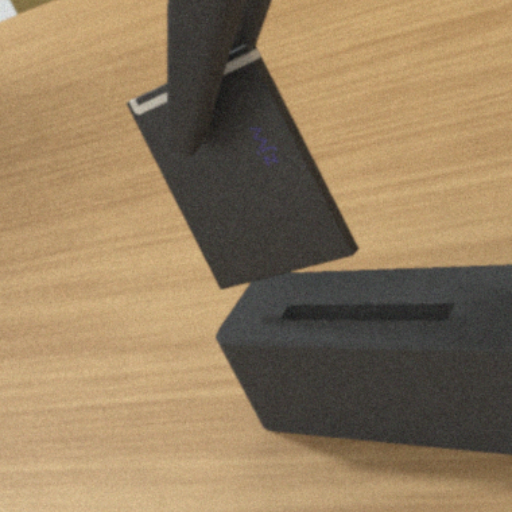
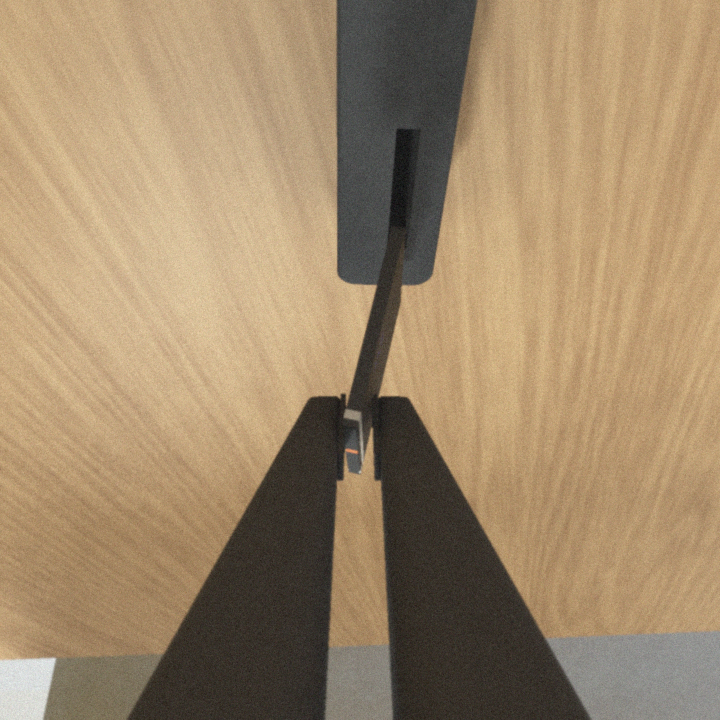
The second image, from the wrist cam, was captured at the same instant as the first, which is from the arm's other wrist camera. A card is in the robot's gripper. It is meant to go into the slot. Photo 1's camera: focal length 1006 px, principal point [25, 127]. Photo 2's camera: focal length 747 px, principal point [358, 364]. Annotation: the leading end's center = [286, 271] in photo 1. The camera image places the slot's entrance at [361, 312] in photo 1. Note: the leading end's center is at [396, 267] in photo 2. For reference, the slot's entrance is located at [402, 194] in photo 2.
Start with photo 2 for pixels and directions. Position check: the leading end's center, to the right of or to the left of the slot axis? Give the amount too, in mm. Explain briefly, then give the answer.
Leading end at [396, 267], slot at [402, 194]
Gap along the axis ≈ 7.1 mm
Pushed straight in, it lands at [395, 234]
Its miss has a component of 8.3 px to the left
Scale that way ≈ 6.16 px/mm
Offset = 8.3 / 6.16 = 1.3 mm
So: 1.3 mm left
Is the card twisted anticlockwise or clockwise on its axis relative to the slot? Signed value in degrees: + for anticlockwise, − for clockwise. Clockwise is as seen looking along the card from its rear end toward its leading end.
1
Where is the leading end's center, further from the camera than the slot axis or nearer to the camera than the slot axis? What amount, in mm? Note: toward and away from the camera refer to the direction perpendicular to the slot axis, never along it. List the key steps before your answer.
Photo 2: leading end at [396, 267], slot at [402, 194]
Photo 1: leading end at [286, 271], slot at [361, 312]
Let g be the gap along the axis, d the offset away from photo 2's camera, and s the offset to the right in photo 2
s ≈ -1.4 mm
In photo 2 it looks 11.5 mm out along the axis: 0.69 g + 0.72 d + 0.01 s = 11.5
In photo 1 it looks -7.1 mm across the axis (right is positive): -0.86 d - 0.51 s = -7.1
Solving: g = 7.2 mm, d = 9.1 mm
So: 9.1 mm further
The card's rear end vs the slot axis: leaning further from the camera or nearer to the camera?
Further
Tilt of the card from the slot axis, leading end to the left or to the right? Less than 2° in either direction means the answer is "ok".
Right
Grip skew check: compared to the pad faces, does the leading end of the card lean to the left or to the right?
Right
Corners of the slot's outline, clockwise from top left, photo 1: [288, 304], [455, 303], [447, 320], [278, 320]
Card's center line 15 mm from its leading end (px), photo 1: [239, 178]
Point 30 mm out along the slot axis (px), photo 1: [275, 131]
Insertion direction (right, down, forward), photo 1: [0.47, 0.84, 0.28]
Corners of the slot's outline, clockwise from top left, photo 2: [396, 128], [420, 129], [407, 249], [386, 248]
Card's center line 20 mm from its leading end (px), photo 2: [369, 378]
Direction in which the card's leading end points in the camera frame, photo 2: [0.22, -0.90, 0.37]
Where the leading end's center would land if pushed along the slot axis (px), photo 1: [305, 310]
